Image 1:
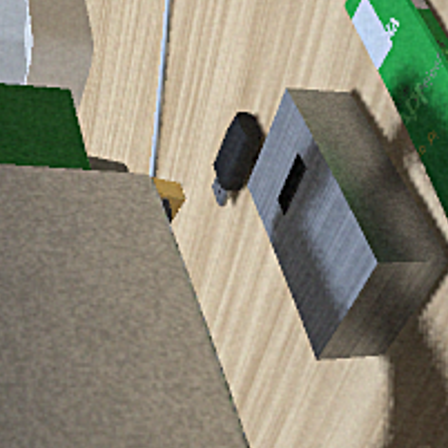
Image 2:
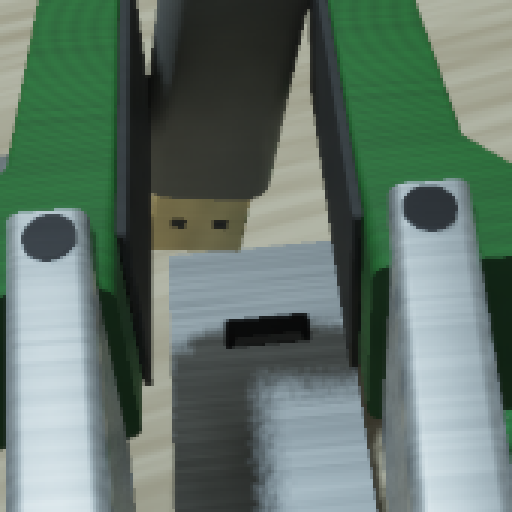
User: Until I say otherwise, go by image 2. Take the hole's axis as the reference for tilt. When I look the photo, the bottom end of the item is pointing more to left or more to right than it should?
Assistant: left

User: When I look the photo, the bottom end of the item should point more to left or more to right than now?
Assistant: right

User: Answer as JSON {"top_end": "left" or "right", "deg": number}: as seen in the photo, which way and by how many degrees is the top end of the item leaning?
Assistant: {"top_end": "right", "deg": 12}

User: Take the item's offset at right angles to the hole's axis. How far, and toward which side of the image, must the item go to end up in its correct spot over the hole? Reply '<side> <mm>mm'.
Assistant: right 8.2mm
